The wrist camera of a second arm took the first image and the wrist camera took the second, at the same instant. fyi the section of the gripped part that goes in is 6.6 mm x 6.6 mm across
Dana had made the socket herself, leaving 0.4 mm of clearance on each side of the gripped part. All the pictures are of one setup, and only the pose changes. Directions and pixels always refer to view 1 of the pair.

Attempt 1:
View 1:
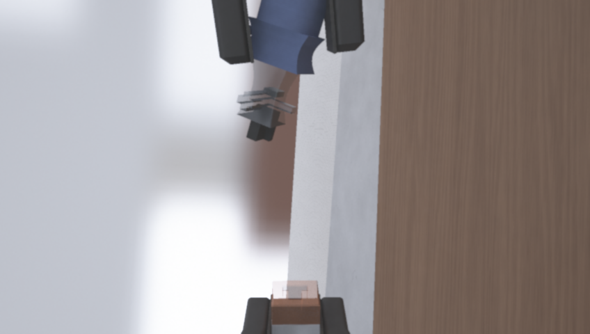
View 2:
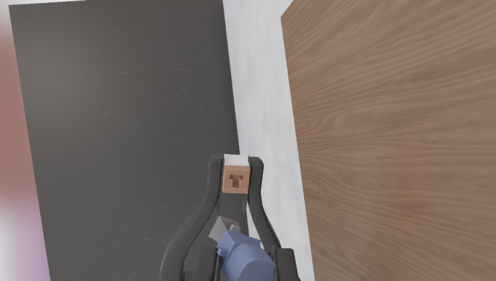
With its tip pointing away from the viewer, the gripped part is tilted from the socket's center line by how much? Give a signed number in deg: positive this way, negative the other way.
+1
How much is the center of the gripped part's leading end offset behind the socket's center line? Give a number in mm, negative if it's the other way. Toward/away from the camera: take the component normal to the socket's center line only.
+0.5
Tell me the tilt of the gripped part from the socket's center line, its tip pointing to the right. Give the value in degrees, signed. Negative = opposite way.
-17
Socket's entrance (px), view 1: (295, 291)
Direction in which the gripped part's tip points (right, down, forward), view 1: [-0.29, 0.91, 0.29]

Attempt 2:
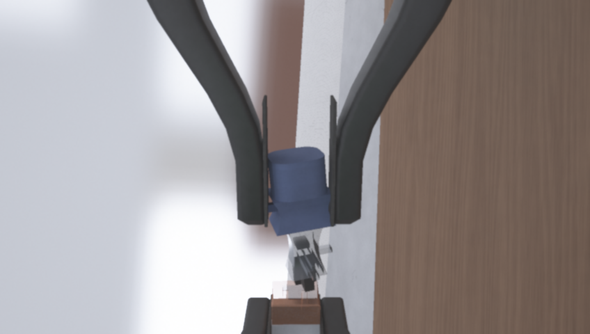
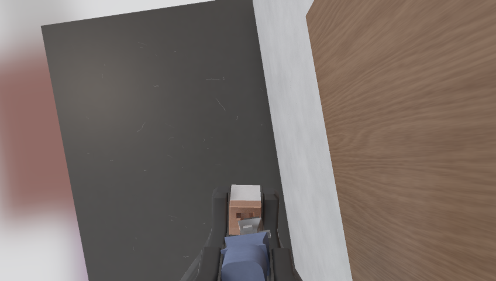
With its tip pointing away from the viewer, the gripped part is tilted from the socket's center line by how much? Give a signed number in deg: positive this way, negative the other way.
0
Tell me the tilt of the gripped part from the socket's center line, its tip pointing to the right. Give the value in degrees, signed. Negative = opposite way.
+5
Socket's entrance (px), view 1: (295, 291)
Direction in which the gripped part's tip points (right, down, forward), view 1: [0.09, 0.95, 0.29]

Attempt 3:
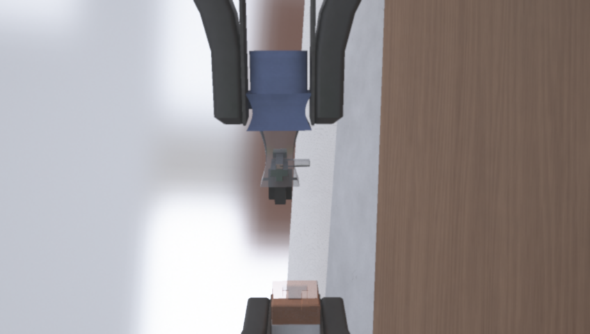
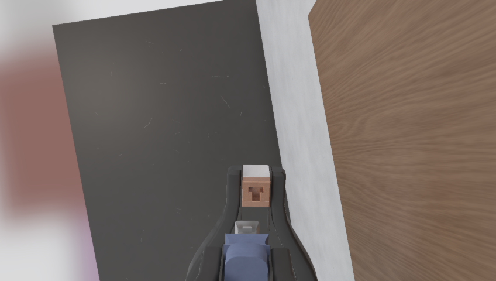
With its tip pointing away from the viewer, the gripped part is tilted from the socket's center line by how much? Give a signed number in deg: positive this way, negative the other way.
-5
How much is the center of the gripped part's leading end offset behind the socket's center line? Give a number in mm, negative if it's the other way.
-2.1
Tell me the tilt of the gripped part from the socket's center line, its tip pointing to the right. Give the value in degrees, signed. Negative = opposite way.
0
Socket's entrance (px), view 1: (295, 291)
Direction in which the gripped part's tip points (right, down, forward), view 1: [0.01, 0.98, 0.22]

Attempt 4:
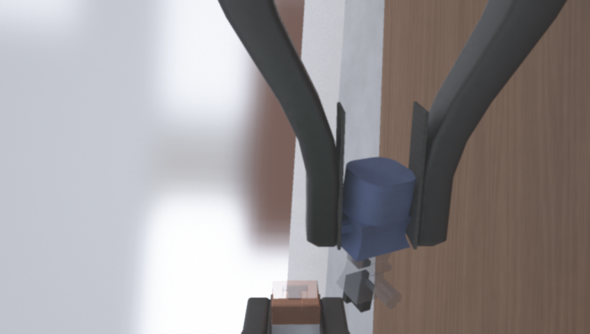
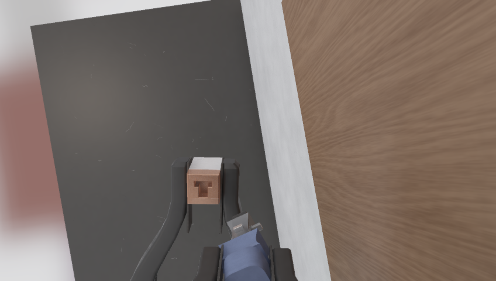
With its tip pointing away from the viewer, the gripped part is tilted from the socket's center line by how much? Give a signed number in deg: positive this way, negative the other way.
+7
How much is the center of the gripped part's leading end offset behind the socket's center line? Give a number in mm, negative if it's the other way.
-10.4
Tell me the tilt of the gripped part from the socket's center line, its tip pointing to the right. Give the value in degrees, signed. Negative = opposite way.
-5
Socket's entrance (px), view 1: (295, 291)
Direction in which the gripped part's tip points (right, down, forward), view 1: [-0.08, 0.91, 0.41]

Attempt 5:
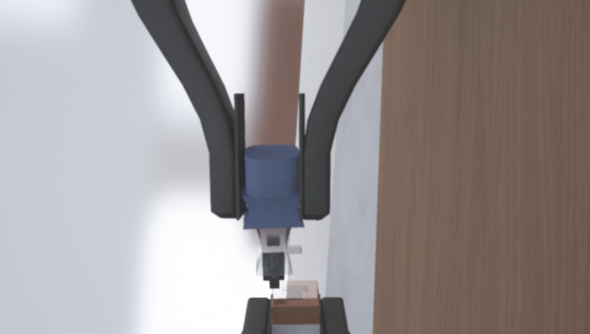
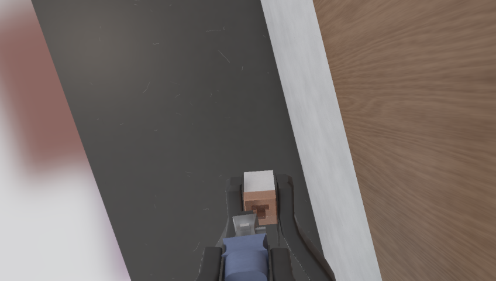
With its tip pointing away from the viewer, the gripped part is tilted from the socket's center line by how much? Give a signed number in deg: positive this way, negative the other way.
0
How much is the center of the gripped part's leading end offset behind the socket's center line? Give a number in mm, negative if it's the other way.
+0.2
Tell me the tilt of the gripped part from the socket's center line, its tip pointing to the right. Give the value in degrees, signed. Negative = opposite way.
0
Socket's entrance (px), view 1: (295, 291)
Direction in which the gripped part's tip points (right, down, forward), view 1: [0.00, 0.96, 0.29]
